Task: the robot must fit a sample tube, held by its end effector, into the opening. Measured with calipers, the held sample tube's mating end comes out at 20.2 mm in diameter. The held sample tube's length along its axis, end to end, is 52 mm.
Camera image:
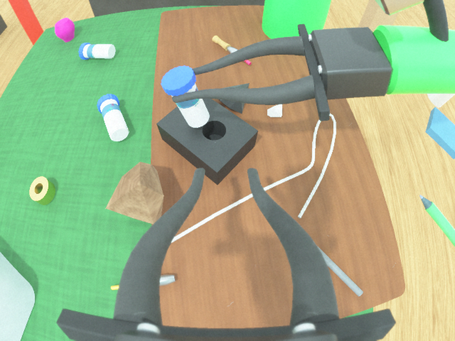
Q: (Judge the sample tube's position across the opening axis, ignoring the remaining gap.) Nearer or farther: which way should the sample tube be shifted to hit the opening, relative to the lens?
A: Nearer
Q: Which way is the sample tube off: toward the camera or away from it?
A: Away from the camera, 8.2 mm.
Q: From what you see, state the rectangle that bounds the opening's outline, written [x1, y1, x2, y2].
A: [202, 120, 226, 140]
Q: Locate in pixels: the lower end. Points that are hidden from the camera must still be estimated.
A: [198, 118]
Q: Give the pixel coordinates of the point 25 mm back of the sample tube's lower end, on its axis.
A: [189, 100]
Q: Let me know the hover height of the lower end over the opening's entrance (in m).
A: 0.0079
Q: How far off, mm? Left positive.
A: 12.9 mm
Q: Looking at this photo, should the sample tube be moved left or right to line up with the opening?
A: It should be moved right.
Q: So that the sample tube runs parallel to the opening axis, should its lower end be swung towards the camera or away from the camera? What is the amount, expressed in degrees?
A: 2° away
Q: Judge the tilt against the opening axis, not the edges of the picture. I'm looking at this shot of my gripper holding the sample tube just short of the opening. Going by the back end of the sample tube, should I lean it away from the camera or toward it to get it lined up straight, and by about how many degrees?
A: Toward the camera, 2°
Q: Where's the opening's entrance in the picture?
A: [214, 130]
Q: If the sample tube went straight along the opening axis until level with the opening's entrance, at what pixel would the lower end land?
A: [199, 124]
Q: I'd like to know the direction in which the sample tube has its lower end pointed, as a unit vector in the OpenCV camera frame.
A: [0.22, 0.40, 0.89]
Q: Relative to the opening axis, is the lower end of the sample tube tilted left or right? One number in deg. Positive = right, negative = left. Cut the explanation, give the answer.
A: 14
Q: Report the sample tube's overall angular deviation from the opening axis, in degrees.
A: 14
